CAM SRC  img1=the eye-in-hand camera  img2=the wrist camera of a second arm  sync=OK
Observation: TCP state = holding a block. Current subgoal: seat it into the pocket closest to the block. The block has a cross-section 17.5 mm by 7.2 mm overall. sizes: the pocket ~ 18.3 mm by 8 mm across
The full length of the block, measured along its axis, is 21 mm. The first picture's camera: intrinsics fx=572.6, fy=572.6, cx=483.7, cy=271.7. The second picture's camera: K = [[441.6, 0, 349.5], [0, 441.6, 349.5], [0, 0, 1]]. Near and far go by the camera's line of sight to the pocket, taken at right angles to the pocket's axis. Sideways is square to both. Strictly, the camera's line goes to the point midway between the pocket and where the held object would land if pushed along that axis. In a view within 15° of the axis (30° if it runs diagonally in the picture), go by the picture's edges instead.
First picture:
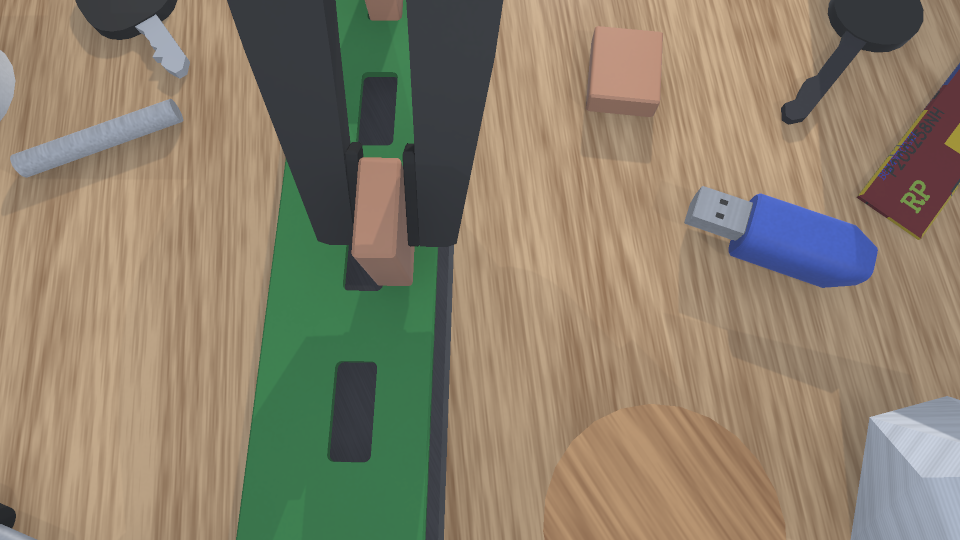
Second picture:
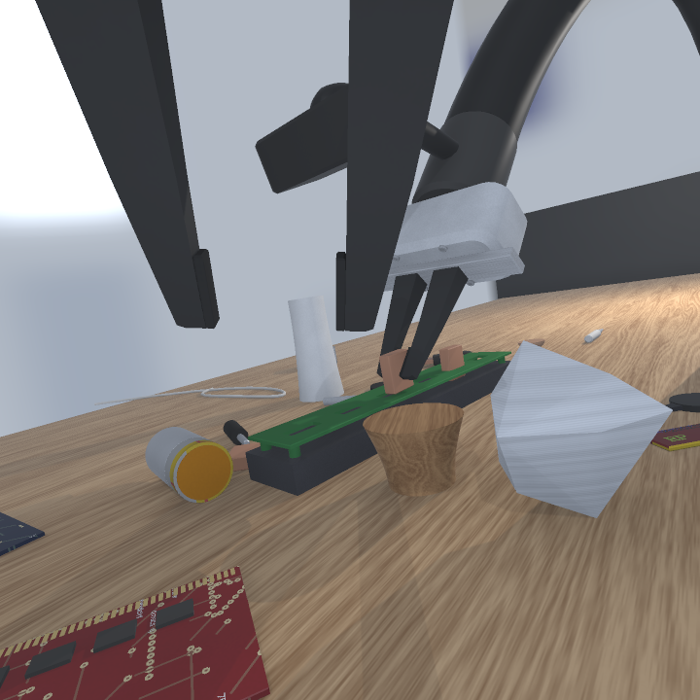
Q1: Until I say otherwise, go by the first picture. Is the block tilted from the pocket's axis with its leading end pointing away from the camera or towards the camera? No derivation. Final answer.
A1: Away
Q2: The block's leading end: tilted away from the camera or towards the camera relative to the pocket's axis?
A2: Away
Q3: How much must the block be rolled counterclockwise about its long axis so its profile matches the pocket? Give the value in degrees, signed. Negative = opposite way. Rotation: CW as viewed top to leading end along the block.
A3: 0.0
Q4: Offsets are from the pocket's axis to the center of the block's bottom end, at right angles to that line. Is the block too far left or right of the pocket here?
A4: right
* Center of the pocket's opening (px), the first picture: (365, 247)
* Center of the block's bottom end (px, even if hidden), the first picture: (397, 243)
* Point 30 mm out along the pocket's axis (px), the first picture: (323, 182)
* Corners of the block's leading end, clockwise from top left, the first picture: (384, 205), (414, 205), (410, 283), (379, 283)
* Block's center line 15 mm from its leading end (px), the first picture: (383, 218)
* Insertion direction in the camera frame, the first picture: [0.02, 0.29, 0.96]
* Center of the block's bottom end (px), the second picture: (399, 389)
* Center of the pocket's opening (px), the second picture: (391, 392)
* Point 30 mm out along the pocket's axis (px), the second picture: (383, 340)
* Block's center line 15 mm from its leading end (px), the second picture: (395, 363)
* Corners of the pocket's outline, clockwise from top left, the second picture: (375, 396), (396, 388), (406, 388), (386, 397)
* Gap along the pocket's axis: 1.9 mm
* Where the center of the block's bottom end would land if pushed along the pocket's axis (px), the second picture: (400, 393)
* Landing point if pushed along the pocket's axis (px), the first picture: (398, 246)
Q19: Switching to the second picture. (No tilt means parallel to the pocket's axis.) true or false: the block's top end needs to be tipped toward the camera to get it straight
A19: false
